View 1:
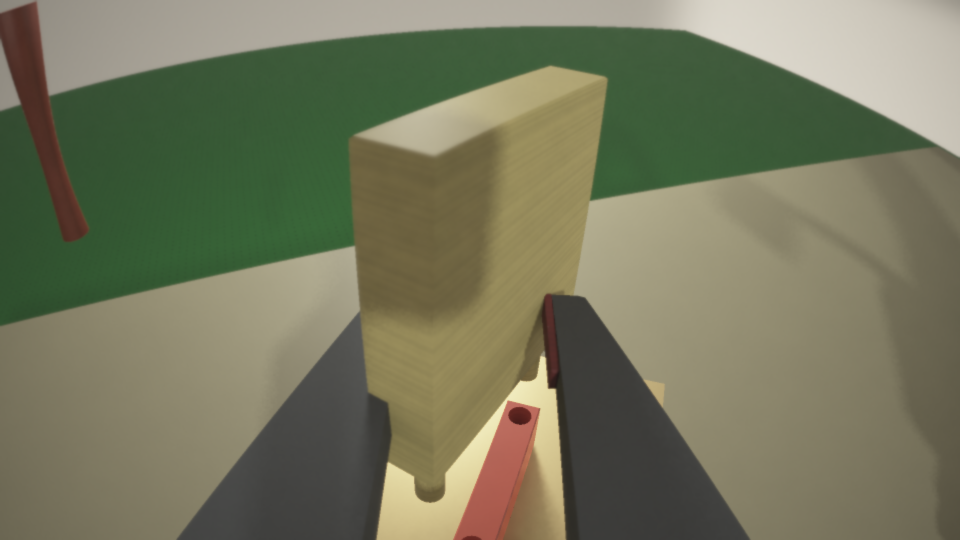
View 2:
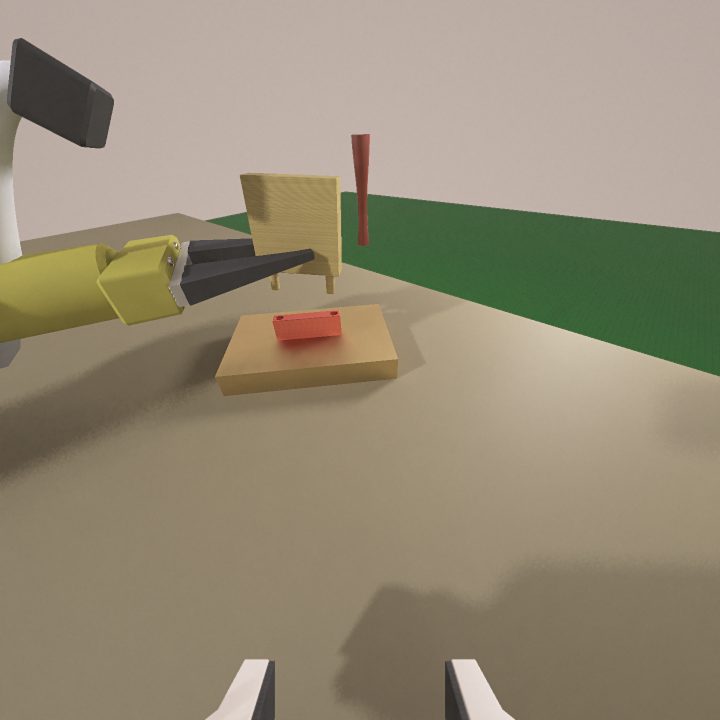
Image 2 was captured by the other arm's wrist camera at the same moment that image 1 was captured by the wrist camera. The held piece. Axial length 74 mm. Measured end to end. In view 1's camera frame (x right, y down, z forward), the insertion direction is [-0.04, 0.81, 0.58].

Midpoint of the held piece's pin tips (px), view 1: [482, 428]
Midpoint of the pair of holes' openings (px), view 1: [498, 476]
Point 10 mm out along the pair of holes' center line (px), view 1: [500, 454]
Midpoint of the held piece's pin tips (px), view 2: [303, 291]
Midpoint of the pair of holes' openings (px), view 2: [306, 315]
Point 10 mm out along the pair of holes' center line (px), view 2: [304, 304]
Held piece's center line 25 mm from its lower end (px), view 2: [299, 257]
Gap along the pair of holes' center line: 18.4 mm
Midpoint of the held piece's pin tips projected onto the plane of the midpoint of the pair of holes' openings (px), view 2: [306, 312]
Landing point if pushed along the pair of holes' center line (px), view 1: [479, 472]

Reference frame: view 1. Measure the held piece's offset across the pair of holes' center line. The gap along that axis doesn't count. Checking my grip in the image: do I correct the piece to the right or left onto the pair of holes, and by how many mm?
Right, 4.7 mm

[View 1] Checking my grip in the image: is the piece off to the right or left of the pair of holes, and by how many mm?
Left, 4.7 mm

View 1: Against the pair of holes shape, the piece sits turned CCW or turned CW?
CW

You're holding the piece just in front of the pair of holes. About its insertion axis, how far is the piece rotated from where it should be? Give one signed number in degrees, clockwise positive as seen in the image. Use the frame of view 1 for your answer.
+13°

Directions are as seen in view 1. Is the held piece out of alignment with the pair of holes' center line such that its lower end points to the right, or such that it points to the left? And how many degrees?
Left, 1 deg

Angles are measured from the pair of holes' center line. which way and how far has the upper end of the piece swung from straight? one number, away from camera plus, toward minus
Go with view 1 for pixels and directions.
+3°

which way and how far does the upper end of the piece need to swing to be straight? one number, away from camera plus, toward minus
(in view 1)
-3°

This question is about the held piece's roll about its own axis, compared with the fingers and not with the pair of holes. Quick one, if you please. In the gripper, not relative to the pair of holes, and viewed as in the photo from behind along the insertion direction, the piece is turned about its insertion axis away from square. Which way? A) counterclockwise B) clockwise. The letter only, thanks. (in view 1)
B

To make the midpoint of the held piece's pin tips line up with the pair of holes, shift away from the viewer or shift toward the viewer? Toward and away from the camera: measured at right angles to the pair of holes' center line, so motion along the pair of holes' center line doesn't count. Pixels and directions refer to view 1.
Toward

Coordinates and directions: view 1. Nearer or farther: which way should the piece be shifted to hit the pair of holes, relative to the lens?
Nearer
